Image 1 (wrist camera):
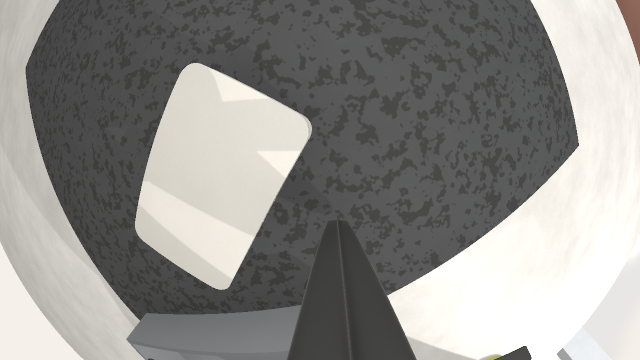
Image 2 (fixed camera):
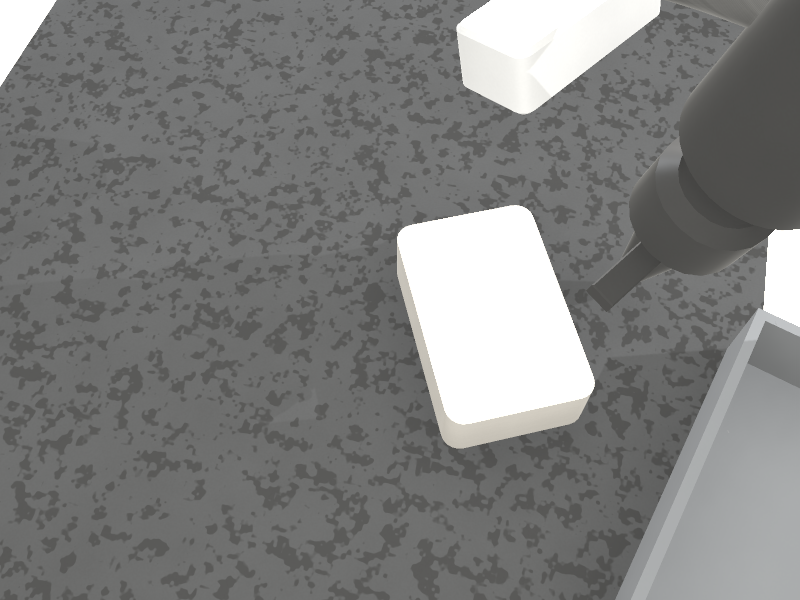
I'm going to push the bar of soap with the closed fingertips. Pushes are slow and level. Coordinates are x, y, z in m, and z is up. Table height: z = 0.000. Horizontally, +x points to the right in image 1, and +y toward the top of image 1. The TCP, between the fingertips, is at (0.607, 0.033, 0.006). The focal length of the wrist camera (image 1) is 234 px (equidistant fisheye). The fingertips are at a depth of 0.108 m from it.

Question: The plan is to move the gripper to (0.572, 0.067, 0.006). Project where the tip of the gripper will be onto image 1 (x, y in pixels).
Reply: (260, 153)

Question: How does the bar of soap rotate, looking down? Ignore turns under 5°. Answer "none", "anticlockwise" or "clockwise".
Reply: anticlockwise
